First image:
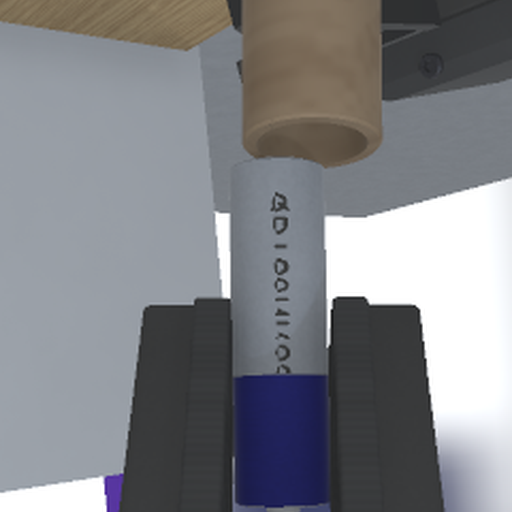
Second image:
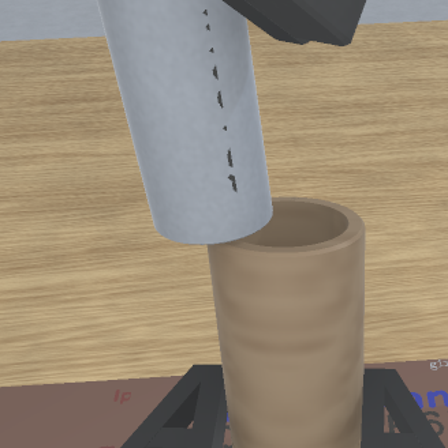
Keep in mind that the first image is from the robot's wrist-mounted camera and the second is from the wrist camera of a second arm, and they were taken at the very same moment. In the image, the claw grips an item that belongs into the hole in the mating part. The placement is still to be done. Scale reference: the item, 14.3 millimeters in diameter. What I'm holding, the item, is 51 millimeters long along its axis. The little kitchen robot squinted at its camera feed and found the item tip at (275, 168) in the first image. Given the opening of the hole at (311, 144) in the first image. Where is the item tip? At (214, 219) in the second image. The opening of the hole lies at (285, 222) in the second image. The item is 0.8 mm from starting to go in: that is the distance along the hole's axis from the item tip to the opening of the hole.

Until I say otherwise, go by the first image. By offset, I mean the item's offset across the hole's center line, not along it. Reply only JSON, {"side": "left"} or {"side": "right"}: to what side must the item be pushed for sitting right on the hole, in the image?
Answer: {"side": "right"}
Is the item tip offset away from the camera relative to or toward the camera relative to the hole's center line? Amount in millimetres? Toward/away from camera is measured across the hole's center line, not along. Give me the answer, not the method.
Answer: away, 6.9 mm
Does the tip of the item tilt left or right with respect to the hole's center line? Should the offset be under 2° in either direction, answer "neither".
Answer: neither
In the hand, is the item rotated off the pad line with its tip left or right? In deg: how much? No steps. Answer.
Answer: left, 1°
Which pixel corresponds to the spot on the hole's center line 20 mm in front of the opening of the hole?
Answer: (312, 283)
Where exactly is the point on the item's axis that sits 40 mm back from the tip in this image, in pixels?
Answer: (281, 436)
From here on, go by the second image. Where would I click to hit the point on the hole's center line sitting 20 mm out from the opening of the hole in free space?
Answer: (276, 46)
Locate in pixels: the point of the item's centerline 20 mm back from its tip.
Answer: (180, 41)
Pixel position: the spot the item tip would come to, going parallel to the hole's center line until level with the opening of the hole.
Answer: (215, 225)
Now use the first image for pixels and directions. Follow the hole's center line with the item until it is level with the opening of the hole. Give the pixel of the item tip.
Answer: (276, 163)
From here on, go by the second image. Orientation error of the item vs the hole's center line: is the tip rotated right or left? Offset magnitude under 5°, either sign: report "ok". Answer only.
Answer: ok
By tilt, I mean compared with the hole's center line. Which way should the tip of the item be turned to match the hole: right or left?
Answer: Left
